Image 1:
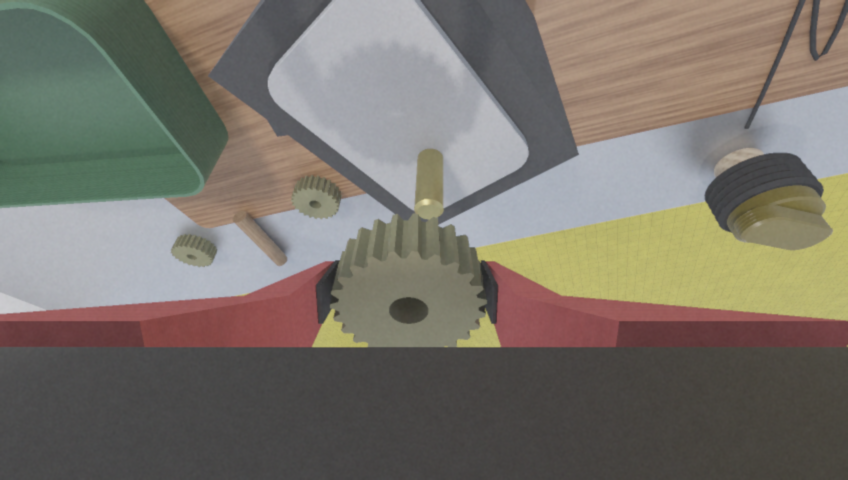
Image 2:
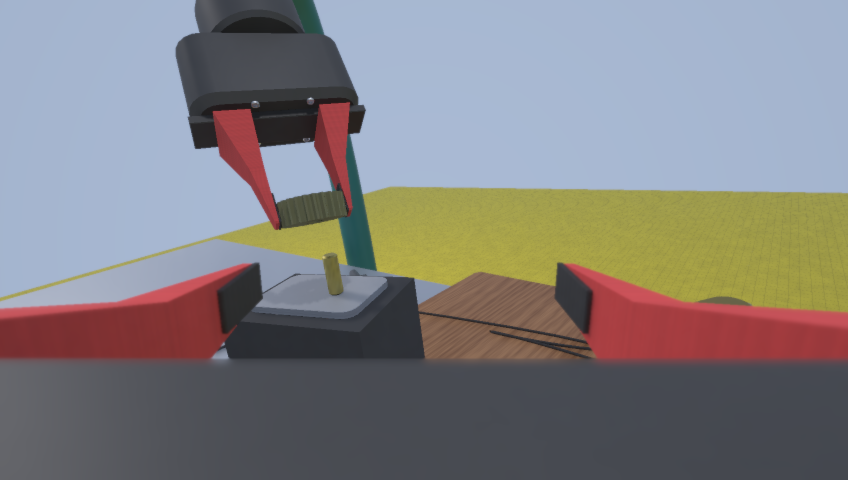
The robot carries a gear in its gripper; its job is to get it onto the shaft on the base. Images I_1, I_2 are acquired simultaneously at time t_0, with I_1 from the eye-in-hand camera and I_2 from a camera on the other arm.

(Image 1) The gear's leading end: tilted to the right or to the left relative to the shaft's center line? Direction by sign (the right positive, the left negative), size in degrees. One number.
-1

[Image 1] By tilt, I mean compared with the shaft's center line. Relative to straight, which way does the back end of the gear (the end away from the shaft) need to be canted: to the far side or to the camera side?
Far side

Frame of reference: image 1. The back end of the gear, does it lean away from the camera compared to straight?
No
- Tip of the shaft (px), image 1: [428, 211]
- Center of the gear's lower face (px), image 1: [410, 271]
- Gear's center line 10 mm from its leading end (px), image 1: [409, 297]
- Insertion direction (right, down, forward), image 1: [0.03, -0.80, 0.60]
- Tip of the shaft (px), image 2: [329, 254]
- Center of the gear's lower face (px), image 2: [315, 221]
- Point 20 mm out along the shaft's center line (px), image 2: [323, 223]
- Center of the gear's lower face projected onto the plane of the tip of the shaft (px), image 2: [321, 256]
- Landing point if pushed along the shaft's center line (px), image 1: [413, 211]
